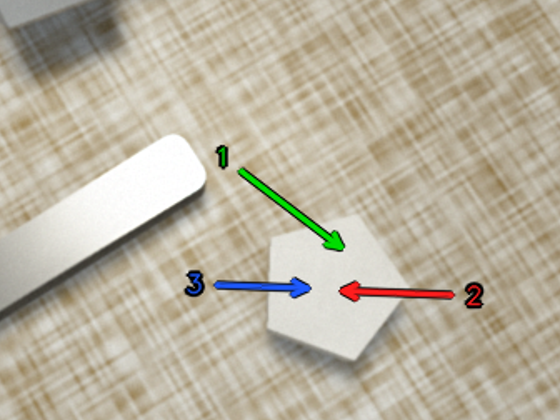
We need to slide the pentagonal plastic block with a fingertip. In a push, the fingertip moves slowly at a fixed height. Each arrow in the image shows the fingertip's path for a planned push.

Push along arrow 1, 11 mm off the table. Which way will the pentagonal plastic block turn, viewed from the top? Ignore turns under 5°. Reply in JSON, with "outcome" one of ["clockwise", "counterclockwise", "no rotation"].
{"outcome": "clockwise"}
